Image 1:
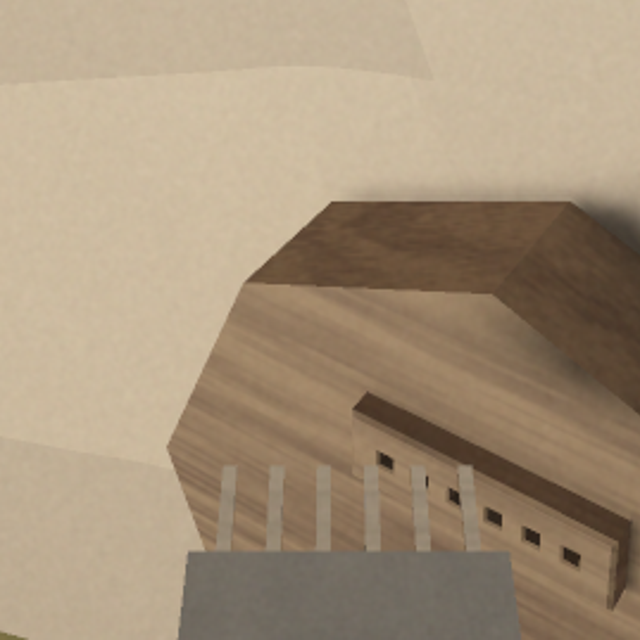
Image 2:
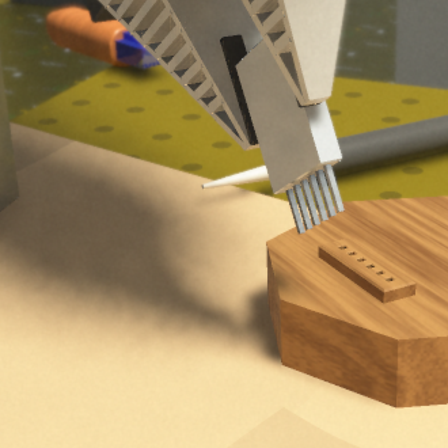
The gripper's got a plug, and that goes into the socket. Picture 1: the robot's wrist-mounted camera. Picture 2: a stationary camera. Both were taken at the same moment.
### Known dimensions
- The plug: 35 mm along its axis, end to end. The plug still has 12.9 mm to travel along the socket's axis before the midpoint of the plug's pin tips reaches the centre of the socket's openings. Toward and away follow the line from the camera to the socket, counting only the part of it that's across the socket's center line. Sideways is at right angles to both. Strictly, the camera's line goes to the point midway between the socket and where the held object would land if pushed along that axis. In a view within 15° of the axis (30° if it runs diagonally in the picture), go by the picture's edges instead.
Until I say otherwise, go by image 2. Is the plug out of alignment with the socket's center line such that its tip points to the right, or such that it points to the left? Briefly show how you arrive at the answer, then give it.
Tip at [320, 223]
30 mm back along its center line: [274, 69]
If it were straight, that would be at [319, 64]
The difference has a component of 47.7 px to the left
At about 5.52 px/mm, that's 47.7 / 5.52 = 8.6 mm
Its tail end leans asin(8.6 / 30) = 17° that way, so its tip points to the right
=> Right
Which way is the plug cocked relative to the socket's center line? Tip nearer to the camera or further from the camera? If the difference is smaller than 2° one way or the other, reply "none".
Nearer
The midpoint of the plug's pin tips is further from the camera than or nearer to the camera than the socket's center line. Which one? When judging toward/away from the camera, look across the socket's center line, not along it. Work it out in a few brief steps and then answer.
Image 2: tip at [320, 223], socket at [365, 262]
Image 1: tip at [347, 471], socket at [474, 508]
Let g be the gap along the axis, d the offset away from image 2's camera, and s the offset to the right in image 2
s ≈ -8.7 mm
In image 2 it looks 7.3 mm out along the axis: 0.91 g + 0.42 d + 0.01 s = 7.3
In image 1 it looks -8.8 mm across the axis (right is positive): 0.99 d - 0.15 s = -8.8
Solving: g = 12.8 mm, d = -10.2 mm
=> Nearer
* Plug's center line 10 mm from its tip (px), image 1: [348, 587]
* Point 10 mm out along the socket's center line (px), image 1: [412, 596]
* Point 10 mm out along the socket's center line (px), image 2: [366, 216]
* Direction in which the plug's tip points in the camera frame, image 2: [0.29, 0.96, 0.00]
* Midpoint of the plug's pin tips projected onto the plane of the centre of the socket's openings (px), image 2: [321, 285]
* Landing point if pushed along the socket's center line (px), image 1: [434, 367]
